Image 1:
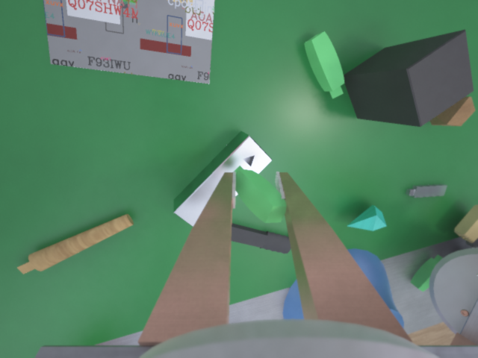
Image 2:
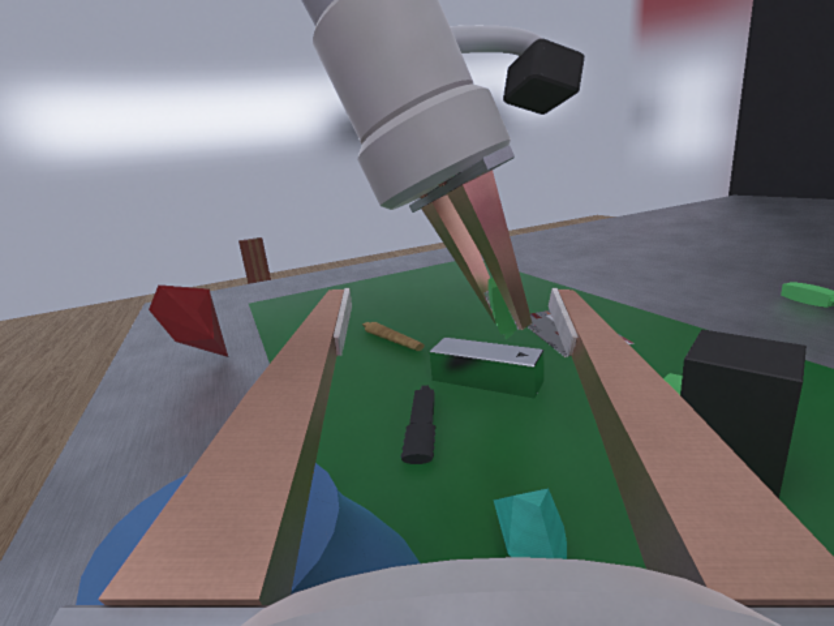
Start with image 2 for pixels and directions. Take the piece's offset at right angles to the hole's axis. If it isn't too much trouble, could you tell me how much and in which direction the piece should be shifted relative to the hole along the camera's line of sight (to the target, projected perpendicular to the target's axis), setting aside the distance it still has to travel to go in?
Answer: 7.2 mm toward the camera

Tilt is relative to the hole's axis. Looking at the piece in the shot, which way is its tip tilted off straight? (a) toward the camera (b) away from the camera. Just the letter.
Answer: b

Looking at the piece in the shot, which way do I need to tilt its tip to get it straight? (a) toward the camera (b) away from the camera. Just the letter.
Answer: a

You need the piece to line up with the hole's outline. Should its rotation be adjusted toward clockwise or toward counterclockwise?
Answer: It should be adjusted toward clockwise.

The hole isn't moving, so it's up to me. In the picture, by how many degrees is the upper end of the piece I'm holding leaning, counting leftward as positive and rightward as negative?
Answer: 5.7°

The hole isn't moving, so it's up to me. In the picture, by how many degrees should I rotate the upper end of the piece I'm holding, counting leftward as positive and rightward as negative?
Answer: -5.7°

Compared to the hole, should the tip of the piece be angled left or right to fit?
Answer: Left.

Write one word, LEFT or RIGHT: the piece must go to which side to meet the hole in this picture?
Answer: RIGHT

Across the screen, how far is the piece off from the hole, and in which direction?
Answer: 8.0 mm to the left
